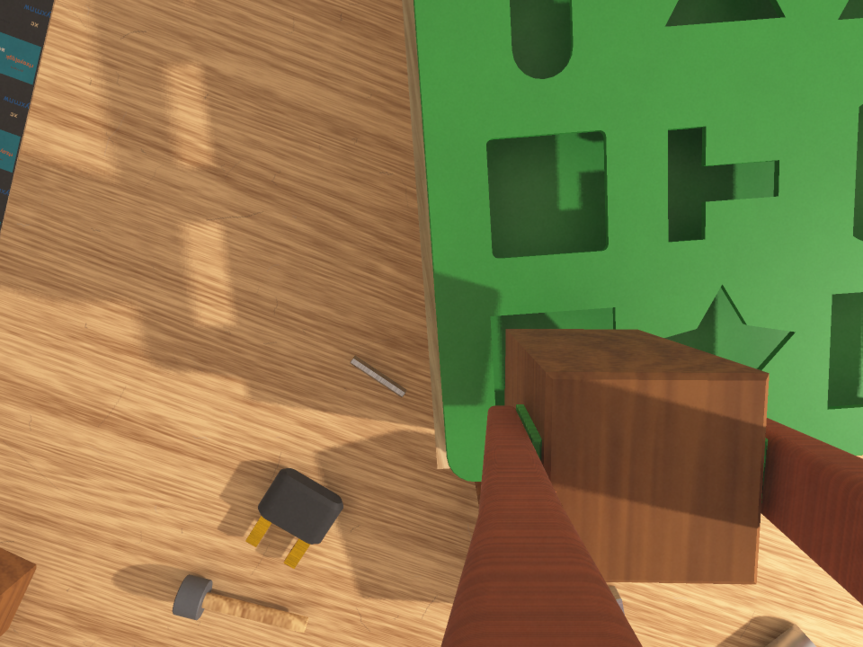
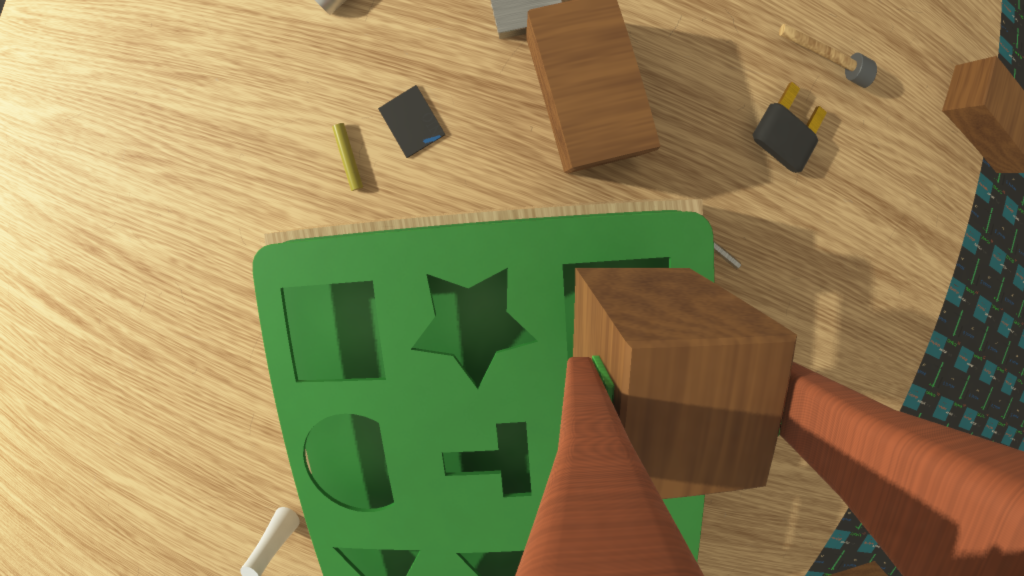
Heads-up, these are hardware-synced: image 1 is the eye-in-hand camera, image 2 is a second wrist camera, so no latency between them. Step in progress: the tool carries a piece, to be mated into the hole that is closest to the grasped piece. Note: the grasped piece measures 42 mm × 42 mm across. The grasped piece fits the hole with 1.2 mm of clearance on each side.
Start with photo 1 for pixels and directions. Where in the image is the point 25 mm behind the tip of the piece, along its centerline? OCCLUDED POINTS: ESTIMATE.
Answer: (587, 411)
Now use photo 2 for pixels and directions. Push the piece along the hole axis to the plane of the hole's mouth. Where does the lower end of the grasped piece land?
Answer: (619, 311)
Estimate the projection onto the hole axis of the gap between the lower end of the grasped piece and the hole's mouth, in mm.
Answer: 21
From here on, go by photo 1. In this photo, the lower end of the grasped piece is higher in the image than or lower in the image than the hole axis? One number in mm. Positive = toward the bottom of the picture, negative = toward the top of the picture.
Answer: +1
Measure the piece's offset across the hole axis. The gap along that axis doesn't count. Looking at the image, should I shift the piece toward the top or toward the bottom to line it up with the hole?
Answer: Shift it toward the top of the image.
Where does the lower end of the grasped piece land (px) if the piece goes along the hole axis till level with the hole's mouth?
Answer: (555, 376)
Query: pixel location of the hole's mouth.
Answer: (555, 372)
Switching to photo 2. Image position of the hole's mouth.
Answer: (619, 314)
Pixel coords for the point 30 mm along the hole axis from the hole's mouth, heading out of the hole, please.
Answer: (636, 333)
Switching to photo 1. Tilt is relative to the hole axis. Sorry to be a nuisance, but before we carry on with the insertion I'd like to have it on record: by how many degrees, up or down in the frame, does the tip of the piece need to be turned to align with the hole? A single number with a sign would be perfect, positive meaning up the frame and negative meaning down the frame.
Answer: +4°
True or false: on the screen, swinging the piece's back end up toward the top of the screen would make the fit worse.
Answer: True
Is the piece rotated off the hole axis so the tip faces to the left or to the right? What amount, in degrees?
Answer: 2° right
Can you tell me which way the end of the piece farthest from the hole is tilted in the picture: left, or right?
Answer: Left
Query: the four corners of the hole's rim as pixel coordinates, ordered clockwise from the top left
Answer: (490, 316), (615, 307), (617, 426), (497, 435)
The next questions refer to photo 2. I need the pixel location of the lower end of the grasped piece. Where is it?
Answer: (630, 323)
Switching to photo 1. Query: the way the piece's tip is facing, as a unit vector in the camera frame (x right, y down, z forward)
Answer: [0.03, -0.10, 0.99]
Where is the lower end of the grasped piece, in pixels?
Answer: (569, 392)
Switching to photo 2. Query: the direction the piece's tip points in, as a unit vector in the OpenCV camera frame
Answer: [-0.03, -0.23, 0.97]
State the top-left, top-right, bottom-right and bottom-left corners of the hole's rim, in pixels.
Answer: (562, 264), (670, 256), (672, 361), (568, 370)
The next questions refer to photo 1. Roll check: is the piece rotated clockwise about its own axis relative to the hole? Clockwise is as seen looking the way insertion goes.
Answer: yes
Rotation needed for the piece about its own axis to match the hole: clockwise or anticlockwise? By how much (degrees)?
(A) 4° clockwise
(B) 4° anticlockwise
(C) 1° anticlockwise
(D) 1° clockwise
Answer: B
